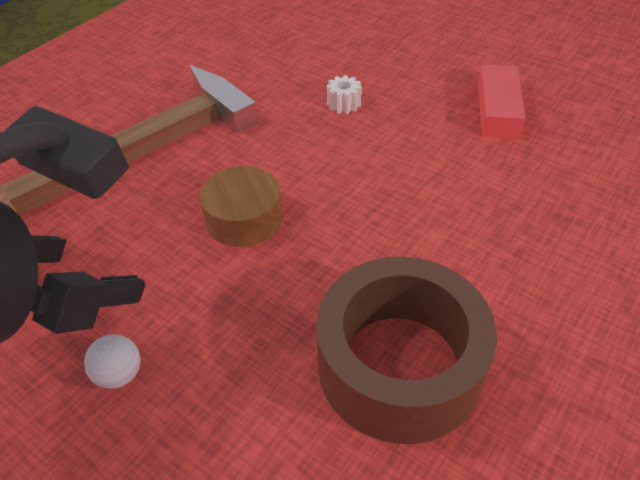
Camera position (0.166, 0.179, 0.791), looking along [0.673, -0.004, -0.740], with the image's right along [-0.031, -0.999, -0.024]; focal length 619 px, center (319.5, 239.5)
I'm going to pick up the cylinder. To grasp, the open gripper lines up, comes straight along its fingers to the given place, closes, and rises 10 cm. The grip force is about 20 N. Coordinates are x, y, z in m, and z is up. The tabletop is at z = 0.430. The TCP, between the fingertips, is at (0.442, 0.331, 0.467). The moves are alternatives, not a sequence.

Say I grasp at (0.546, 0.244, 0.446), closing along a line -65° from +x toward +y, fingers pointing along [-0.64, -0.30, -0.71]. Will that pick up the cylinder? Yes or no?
No

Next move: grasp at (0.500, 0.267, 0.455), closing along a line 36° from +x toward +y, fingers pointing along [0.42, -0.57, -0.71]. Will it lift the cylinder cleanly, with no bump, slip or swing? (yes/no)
no

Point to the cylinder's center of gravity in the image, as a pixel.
(242, 205)
